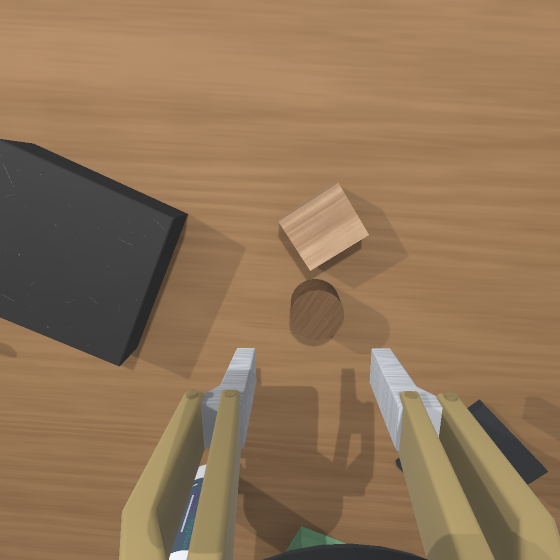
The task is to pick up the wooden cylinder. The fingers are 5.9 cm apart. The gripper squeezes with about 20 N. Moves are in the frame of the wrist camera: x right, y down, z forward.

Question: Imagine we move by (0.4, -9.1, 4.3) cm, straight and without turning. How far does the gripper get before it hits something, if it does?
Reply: All the way

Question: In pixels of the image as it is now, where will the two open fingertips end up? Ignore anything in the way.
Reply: (267, 207) and (360, 206)

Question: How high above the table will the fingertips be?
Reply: 3.3 cm

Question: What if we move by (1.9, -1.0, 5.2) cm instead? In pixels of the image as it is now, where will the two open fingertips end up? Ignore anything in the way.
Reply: (290, 331) and (380, 331)

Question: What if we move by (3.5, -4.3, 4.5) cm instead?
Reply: (314, 282) and (407, 281)
